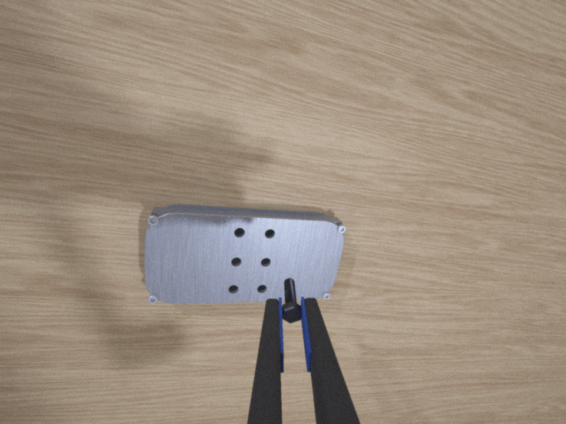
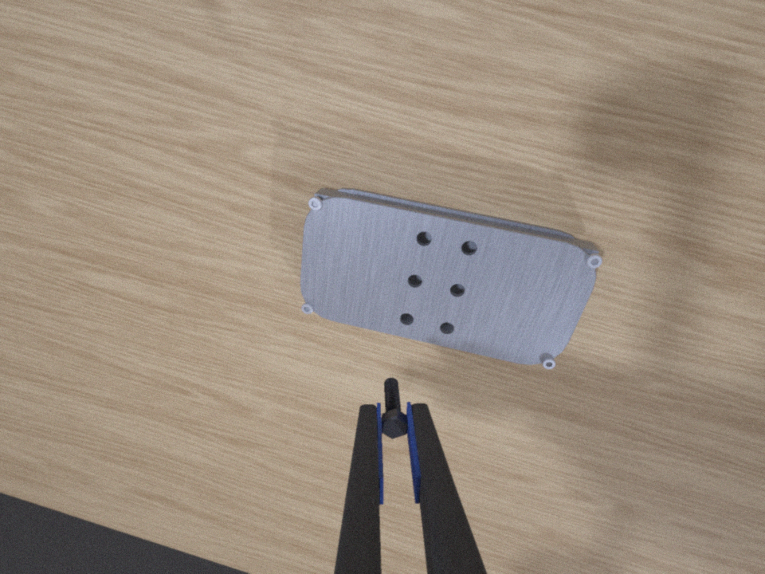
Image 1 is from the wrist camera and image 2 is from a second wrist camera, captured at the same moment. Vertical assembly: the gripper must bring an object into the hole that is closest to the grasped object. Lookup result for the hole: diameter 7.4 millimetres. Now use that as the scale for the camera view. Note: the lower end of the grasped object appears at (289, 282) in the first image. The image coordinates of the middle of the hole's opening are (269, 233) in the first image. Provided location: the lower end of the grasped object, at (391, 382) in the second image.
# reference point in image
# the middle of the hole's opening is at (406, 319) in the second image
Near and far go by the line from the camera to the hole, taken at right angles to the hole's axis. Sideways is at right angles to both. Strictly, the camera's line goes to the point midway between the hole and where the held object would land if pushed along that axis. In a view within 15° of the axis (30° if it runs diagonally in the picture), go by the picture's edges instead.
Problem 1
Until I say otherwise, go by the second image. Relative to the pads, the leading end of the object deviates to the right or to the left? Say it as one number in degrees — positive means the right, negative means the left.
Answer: 0

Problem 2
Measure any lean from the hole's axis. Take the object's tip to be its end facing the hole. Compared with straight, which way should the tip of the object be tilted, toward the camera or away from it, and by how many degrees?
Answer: Toward the camera, 5°

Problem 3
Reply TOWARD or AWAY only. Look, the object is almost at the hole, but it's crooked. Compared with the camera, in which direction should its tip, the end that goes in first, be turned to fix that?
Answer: TOWARD

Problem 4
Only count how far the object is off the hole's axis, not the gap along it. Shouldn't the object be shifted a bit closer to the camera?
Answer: No

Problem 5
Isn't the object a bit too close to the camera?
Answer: Yes
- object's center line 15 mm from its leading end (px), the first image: (290, 300)
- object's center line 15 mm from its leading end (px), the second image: (393, 408)
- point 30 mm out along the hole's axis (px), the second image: (398, 352)
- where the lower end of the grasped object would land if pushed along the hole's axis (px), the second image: (407, 313)
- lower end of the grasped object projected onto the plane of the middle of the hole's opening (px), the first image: (269, 238)
